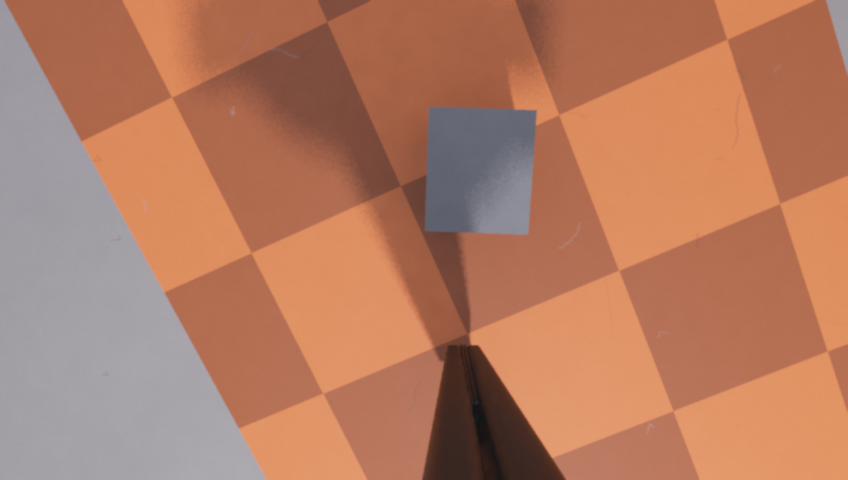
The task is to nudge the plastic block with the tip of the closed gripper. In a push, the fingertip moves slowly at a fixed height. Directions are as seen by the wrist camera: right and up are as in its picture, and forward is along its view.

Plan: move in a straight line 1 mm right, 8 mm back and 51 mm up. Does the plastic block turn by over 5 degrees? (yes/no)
no

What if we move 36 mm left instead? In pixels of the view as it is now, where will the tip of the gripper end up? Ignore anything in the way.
(354, 370)

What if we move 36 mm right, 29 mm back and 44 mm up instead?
(611, 234)
